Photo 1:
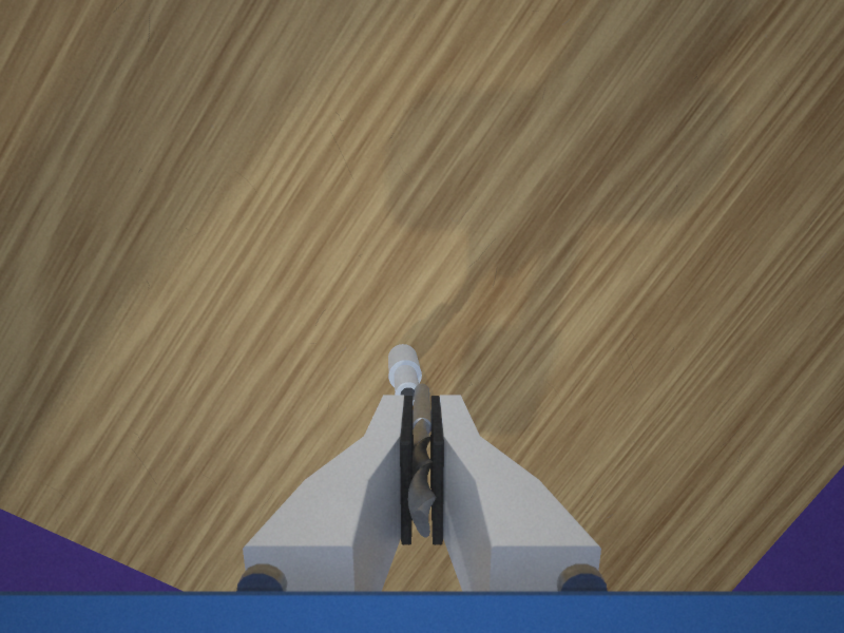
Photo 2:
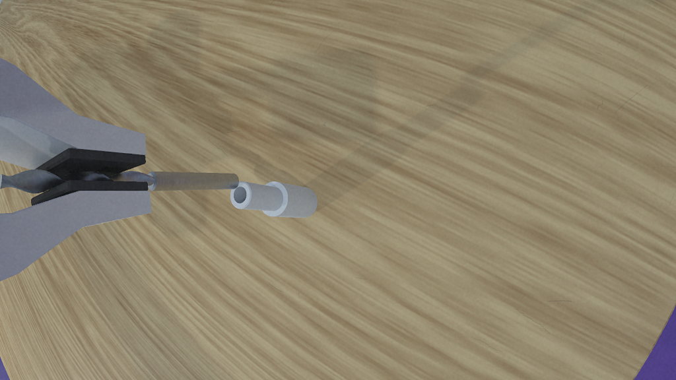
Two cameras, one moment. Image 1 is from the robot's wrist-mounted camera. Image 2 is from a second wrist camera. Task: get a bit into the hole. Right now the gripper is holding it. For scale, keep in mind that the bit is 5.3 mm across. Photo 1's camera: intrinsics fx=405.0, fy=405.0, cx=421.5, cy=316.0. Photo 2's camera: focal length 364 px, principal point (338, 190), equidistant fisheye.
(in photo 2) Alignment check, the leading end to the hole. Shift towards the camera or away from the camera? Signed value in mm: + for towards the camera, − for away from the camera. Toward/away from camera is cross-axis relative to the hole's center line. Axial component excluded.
3.0
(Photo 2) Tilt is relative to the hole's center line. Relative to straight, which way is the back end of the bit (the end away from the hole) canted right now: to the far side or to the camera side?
Far side
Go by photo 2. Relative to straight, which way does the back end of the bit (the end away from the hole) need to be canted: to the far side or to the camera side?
Camera side
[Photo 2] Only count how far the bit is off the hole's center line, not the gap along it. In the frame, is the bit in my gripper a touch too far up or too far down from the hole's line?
up
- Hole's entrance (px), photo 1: (408, 394)
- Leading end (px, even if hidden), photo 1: (422, 390)
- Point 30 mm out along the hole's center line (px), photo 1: (414, 436)
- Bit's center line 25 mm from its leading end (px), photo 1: (422, 416)
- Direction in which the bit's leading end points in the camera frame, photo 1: [0.00, -0.12, 0.99]
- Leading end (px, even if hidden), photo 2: (234, 181)
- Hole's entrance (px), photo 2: (239, 194)
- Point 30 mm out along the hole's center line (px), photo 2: (170, 186)
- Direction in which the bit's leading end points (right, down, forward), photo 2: [0.46, -0.02, 0.89]
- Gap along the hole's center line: 0.4 mm
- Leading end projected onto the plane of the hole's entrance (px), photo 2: (235, 181)
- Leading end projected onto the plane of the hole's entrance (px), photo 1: (421, 389)
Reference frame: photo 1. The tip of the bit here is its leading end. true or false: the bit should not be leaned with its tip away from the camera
true
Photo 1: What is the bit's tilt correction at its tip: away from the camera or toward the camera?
The tip needs 6° toward the camera.
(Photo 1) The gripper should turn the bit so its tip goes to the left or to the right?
So the tip goes to the left.
